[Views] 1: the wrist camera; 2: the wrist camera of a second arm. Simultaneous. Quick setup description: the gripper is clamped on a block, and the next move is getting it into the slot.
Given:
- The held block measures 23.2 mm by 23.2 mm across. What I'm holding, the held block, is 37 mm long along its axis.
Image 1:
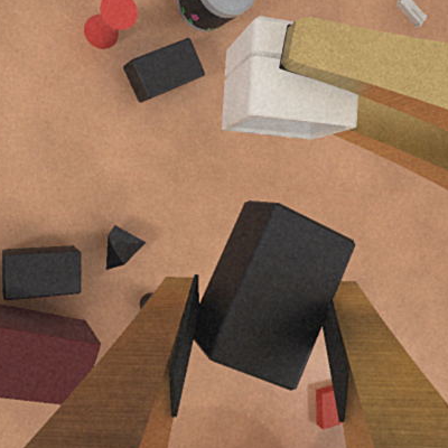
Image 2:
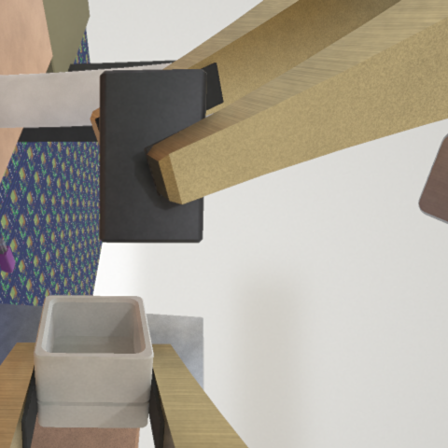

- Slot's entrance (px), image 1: [285, 128]
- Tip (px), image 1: [298, 219]
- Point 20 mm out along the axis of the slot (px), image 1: [280, 201]
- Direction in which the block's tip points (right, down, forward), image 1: [0.40, -0.91, 0.13]
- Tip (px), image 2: [147, 241]
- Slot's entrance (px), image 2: [93, 322]
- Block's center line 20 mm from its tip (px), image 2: [148, 159]
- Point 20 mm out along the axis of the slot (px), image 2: [94, 256]
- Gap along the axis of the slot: 25 mm
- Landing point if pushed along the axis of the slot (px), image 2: [141, 323]
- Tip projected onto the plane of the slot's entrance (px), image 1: [304, 122]

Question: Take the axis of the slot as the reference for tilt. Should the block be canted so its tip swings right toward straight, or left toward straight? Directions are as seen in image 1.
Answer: Left

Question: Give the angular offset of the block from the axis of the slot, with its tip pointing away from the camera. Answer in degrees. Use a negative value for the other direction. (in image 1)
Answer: 8

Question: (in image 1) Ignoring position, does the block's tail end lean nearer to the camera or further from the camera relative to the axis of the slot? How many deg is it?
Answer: 8 deg nearer

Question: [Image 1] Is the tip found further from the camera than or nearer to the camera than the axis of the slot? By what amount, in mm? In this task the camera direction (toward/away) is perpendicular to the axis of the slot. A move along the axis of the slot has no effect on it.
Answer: 12 mm nearer

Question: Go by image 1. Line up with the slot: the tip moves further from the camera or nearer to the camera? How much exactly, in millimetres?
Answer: 12 mm further

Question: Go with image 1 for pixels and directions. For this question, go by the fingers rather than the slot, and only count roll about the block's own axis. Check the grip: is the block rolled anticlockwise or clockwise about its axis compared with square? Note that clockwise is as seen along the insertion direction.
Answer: Clockwise

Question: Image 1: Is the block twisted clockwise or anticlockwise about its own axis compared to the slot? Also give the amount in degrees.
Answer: 2 deg clockwise

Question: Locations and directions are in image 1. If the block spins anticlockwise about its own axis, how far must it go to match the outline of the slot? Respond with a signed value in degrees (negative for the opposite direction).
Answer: 2

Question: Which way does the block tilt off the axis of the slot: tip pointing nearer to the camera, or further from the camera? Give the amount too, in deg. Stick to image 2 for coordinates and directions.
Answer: 21 deg nearer

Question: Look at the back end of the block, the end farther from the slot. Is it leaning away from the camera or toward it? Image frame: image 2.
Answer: Away
